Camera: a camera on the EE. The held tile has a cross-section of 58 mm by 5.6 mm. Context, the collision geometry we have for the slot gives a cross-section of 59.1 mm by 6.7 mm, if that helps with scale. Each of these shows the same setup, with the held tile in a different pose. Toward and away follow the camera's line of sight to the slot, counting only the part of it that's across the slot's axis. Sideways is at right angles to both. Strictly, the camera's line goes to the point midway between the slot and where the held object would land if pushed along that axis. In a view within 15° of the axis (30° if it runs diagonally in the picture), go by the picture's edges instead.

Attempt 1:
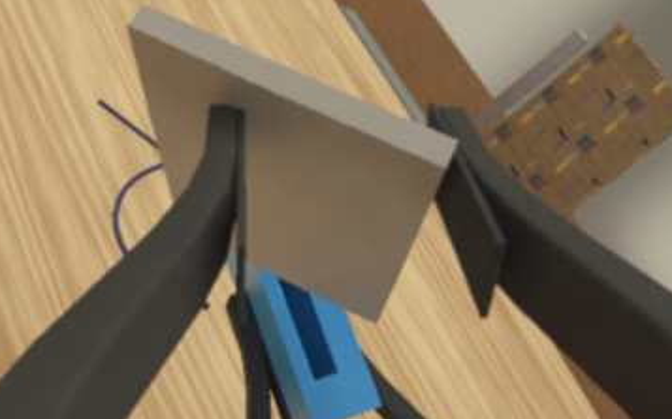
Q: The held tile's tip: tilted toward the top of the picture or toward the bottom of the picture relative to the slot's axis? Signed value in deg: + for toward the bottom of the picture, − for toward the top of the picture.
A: 6.7

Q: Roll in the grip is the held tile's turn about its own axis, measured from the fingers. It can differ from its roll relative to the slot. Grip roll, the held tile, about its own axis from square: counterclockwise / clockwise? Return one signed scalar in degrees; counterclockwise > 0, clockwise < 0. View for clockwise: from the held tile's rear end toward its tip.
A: -28.6

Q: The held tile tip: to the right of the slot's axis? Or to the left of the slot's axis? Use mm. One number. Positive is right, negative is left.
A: -4.0

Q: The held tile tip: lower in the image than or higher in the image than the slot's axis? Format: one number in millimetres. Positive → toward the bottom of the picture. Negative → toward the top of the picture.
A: -0.2

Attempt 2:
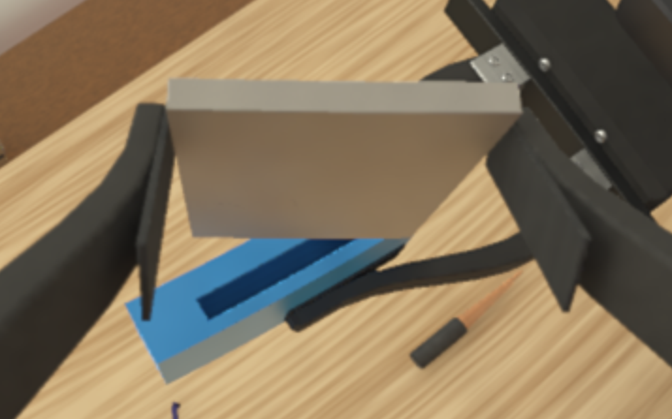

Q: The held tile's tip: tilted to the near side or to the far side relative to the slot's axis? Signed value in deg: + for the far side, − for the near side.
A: 4.7

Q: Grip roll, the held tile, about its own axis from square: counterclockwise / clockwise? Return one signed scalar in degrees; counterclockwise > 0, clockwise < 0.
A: 0.0

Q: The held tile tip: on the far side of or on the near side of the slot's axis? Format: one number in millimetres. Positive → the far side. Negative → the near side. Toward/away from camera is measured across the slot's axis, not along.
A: 4.7

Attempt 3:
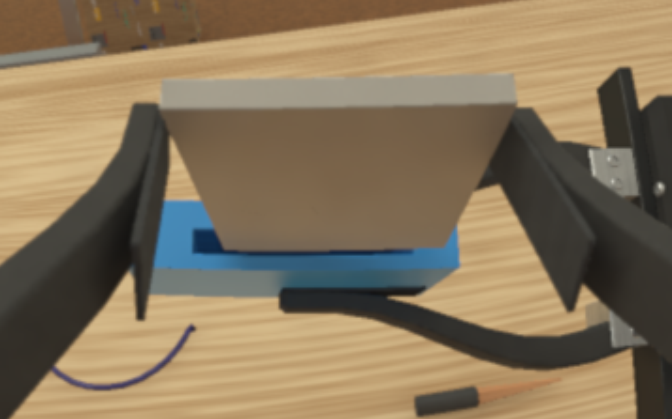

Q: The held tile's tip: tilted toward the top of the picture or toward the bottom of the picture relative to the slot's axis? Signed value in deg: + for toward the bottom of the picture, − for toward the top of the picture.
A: 2.7

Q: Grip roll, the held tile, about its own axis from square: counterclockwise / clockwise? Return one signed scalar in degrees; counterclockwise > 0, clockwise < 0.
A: -1.3

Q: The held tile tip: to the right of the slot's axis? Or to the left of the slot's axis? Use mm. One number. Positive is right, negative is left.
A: 7.7

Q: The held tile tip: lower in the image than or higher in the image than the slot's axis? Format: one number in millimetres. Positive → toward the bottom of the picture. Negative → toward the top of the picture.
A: 0.1

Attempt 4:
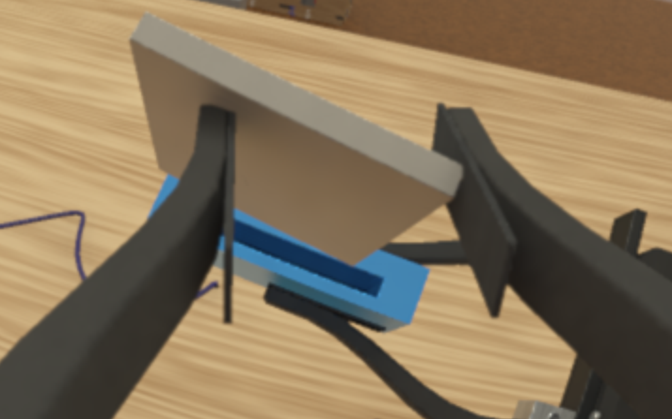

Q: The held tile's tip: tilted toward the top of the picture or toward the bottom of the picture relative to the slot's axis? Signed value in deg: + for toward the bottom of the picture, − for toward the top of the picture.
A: -1.5

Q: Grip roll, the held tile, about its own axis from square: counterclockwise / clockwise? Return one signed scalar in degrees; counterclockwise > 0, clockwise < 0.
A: -26.1

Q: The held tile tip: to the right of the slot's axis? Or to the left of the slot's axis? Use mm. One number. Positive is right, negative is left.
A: -11.3

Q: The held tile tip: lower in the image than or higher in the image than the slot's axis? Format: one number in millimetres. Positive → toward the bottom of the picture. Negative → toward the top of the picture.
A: -5.8

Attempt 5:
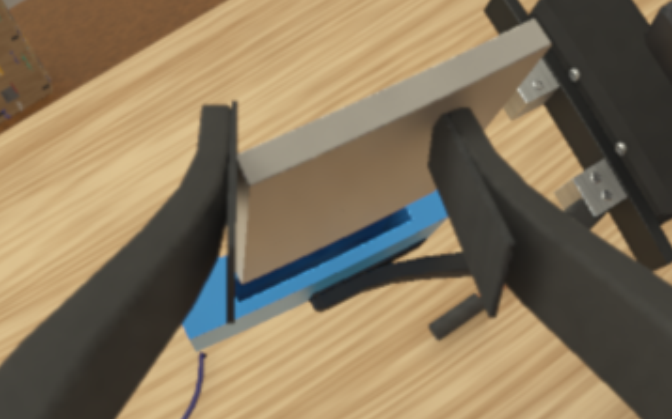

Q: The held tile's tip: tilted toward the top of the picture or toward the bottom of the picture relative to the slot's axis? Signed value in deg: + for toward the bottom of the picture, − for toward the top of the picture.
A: 0.2

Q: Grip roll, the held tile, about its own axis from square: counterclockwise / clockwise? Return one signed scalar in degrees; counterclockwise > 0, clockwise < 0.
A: 25.8

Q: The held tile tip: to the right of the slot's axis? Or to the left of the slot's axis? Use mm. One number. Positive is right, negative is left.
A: 0.3

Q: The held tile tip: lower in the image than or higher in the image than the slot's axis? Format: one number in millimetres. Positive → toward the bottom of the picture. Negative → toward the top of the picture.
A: 0.0

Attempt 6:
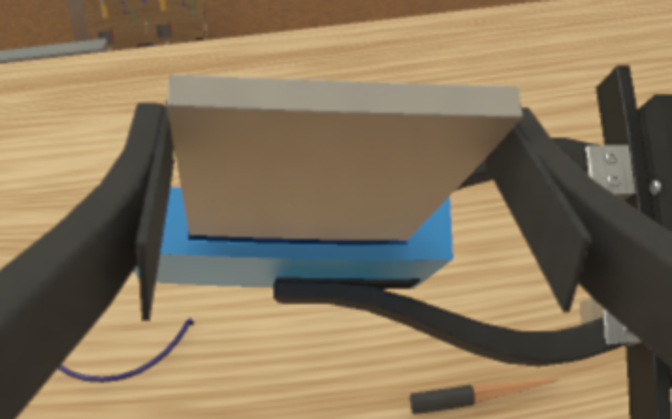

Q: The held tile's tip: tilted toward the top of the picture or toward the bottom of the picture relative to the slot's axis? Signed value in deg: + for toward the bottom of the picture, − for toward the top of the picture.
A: -0.1

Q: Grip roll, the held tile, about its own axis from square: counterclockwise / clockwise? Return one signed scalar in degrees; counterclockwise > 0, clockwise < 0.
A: -1.1

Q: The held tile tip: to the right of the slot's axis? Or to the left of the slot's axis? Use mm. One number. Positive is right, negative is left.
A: 0.0

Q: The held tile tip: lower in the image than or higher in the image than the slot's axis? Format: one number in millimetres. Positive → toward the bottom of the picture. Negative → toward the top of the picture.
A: 0.0

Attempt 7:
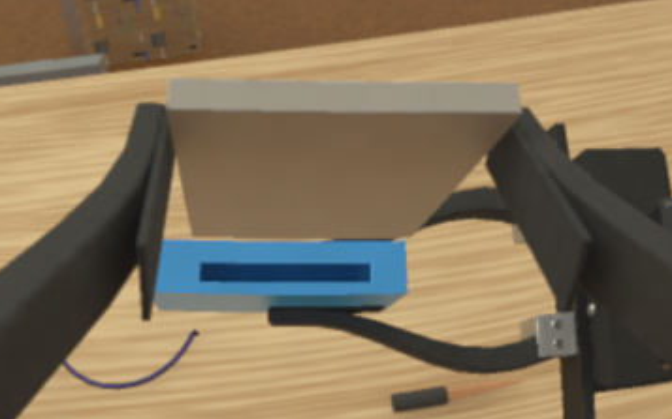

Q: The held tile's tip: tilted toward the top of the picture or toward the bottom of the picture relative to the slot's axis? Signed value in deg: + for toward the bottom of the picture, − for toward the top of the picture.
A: 0.0

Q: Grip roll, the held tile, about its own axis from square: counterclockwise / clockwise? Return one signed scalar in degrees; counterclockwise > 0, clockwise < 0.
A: 0.0

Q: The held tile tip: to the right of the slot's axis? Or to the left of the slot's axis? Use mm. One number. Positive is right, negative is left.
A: 0.0

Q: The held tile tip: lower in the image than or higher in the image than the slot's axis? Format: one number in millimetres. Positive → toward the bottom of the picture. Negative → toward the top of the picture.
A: 0.0

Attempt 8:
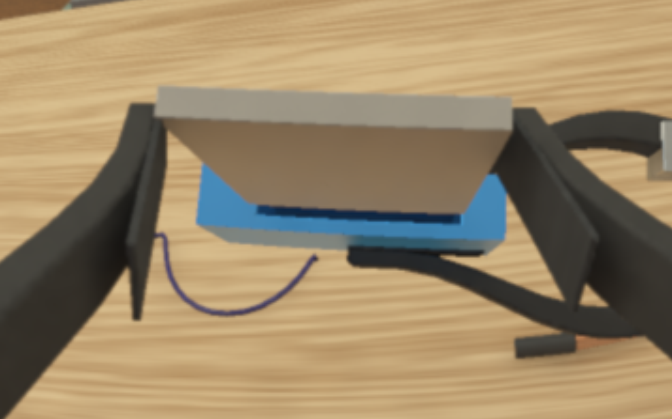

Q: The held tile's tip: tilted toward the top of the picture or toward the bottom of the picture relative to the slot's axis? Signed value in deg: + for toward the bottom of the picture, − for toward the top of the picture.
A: 0.0

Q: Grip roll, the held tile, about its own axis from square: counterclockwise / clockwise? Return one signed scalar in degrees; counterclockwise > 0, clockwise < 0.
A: -4.7

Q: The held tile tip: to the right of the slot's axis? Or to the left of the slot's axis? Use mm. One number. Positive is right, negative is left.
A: 0.0

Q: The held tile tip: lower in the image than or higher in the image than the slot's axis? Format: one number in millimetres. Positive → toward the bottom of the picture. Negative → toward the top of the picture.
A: -0.1
